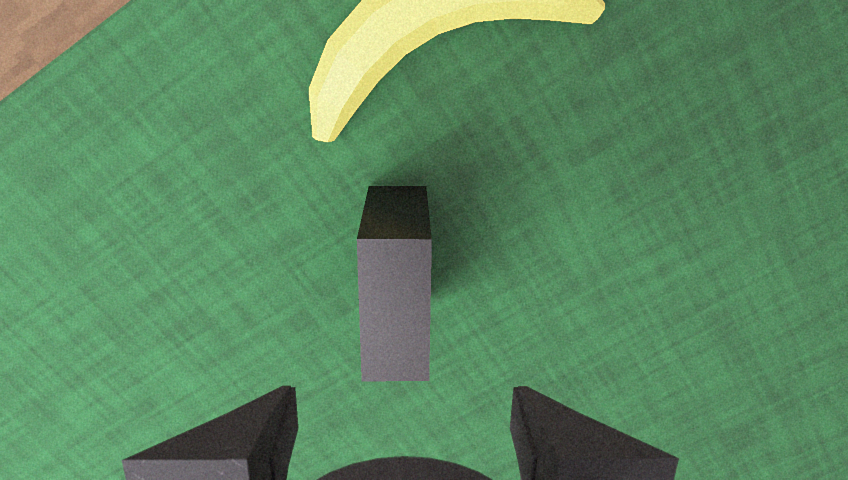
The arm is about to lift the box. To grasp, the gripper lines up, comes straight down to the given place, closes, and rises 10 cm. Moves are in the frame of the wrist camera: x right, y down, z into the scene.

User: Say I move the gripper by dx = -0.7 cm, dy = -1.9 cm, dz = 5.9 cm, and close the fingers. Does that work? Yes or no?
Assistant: No

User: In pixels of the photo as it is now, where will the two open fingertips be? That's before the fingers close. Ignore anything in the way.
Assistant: (312, 317) and (471, 317)

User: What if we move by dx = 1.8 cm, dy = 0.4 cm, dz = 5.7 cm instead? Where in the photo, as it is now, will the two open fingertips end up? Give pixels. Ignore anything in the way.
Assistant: (374, 374) and (534, 374)

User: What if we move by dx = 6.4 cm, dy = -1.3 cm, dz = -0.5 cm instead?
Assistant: (519, 367) and (738, 367)

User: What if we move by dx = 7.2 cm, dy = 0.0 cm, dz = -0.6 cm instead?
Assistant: (546, 413) and (765, 413)

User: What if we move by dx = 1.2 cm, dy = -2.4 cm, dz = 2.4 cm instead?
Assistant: (349, 316) and (537, 317)

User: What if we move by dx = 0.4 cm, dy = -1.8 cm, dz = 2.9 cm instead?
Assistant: (327, 331) and (510, 332)

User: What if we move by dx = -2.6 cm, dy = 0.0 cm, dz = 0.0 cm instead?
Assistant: (207, 407) and (422, 407)

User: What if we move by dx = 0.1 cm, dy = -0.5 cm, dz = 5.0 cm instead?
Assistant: (328, 355) and (493, 356)
